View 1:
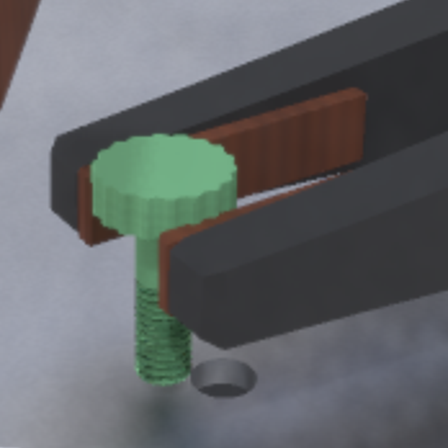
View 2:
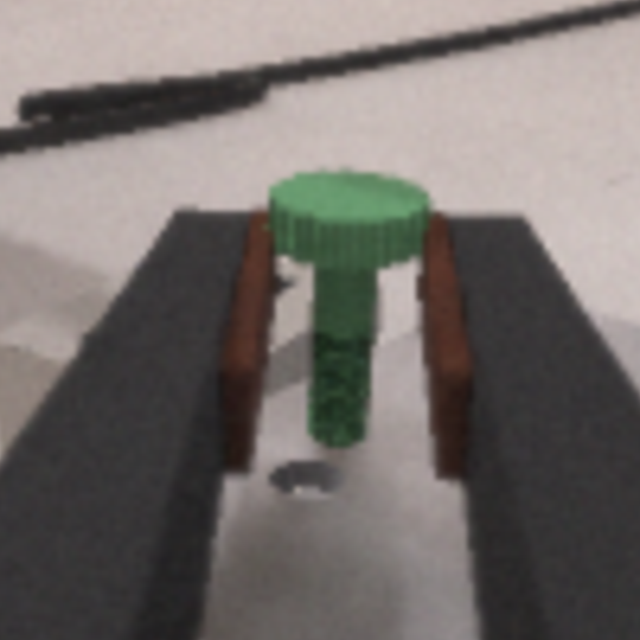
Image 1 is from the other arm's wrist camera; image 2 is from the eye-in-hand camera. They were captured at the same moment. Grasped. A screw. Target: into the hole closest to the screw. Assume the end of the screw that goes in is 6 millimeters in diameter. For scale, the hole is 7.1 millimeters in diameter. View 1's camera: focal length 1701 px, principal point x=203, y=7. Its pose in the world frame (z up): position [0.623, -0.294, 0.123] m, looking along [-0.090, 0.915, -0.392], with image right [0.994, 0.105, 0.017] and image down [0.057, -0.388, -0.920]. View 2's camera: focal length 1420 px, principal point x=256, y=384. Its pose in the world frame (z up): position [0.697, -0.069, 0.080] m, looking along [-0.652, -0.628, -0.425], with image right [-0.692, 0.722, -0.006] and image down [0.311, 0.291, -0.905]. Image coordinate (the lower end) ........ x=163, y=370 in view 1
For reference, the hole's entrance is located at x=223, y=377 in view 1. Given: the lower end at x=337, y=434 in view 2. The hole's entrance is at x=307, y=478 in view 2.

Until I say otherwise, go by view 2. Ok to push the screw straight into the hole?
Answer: No. Shift the screw 2.7 mm left and 5.9 mm to the near side. Then slide it straight in.
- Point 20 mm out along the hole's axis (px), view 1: x=228, y=211
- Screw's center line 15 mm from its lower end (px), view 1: x=164, y=243
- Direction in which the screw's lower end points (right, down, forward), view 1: [-0.01, 0.93, 0.37]
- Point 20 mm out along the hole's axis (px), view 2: x=310, y=274
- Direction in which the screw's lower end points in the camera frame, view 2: [-0.02, 0.90, 0.44]
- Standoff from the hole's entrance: 1.6 mm
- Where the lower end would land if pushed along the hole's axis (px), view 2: x=337, y=448
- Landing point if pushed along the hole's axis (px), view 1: x=163, y=383
